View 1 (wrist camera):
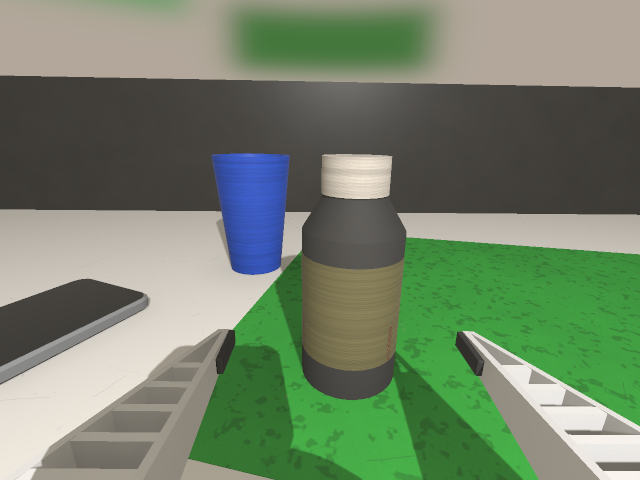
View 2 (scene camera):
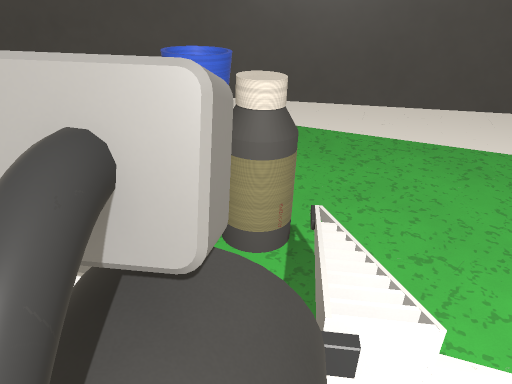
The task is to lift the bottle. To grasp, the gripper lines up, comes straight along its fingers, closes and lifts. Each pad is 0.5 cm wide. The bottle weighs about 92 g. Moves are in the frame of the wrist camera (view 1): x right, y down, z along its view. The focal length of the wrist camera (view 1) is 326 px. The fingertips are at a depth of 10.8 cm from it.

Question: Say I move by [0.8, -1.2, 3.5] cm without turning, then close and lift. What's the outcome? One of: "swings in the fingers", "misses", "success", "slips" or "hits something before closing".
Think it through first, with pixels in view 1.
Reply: Open fingertips: [274, 285] and [440, 286]
Their height above the table: 4.5 cm
Way in: clear.
The fingers overlap it by 1.8 cm from their tips.
Width at the pads: 4.2 cm
Once gripped, the pads press on it about 15° from head-on.
Weight: about 92 g
Center of mass: [350, 284]
The pads can hold that.
Answer: success
